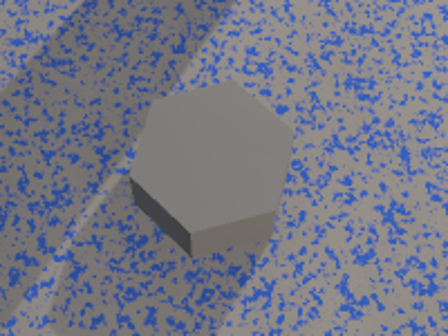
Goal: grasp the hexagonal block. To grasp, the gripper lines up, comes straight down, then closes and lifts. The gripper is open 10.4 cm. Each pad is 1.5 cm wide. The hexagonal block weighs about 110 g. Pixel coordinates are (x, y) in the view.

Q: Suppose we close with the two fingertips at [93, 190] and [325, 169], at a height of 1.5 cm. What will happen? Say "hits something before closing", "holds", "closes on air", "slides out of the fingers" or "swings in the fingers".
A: holds
